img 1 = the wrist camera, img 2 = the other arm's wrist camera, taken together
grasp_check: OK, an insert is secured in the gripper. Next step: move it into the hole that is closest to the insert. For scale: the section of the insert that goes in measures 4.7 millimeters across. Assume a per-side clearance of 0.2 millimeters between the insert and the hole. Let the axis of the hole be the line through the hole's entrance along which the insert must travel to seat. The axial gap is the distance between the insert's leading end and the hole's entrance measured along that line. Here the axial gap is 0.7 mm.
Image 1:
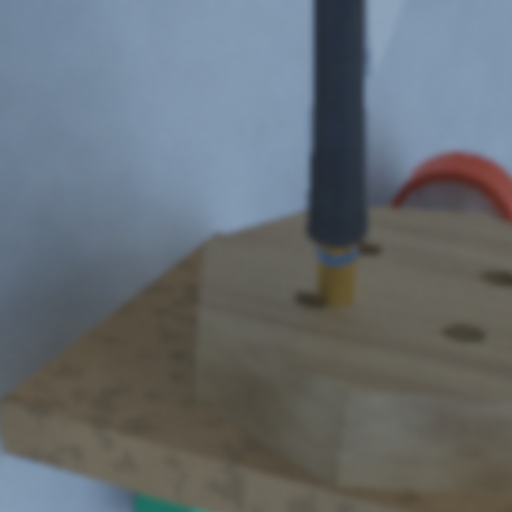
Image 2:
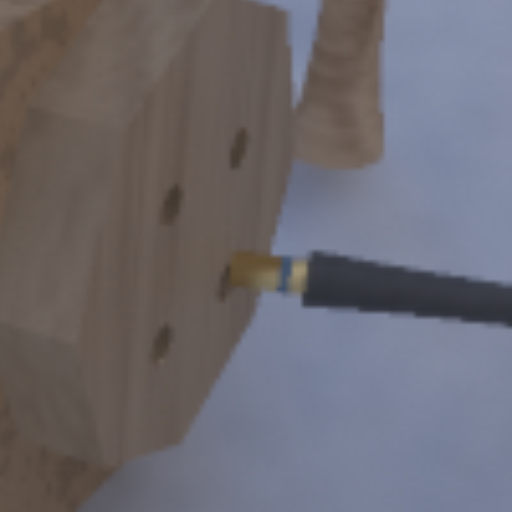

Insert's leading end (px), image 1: (336, 296)
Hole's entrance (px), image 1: (315, 299)
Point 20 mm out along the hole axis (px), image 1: (330, 132)
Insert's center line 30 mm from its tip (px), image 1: (339, 59)
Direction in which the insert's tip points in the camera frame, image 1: [0.02, 0.64, 0.77]
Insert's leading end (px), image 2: (232, 267)
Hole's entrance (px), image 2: (226, 282)
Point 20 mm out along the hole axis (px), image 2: (372, 323)
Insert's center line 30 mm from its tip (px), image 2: (470, 300)
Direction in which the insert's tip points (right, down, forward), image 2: [-0.97, -0.15, 0.21]
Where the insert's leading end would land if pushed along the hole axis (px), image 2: (226, 266)
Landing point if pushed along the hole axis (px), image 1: (335, 302)
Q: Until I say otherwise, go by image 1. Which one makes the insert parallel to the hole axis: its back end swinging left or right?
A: Right
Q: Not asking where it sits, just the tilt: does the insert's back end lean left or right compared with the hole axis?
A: Left
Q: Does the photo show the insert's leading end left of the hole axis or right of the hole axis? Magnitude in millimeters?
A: Right, 2.5 mm
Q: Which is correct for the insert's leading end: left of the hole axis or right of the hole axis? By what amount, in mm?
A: Right, 2.5 mm
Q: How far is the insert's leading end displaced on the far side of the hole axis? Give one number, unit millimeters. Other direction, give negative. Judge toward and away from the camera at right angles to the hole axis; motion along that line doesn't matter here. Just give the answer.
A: -0.4
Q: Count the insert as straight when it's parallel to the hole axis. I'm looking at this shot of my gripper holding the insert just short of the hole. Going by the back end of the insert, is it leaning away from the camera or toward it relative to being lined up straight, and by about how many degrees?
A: Toward the camera, 15°
